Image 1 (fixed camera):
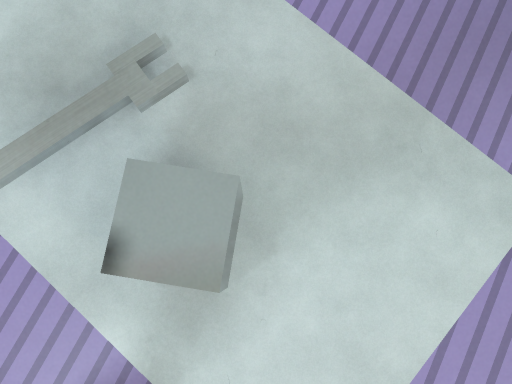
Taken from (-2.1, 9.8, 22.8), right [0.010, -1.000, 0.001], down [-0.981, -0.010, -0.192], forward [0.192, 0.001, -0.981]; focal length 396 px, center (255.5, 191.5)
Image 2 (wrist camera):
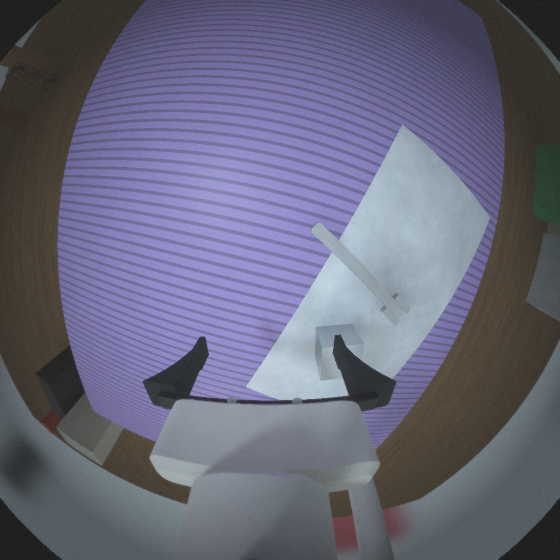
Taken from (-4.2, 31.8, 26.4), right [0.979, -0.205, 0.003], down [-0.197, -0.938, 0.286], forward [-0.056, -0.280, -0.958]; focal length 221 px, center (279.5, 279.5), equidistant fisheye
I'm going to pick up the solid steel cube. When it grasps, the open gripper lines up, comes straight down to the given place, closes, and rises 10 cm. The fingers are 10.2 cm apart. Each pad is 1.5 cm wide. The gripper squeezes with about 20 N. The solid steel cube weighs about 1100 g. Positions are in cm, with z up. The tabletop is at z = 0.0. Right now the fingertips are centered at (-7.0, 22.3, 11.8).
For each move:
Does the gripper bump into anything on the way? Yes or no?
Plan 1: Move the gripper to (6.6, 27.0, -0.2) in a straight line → Yes
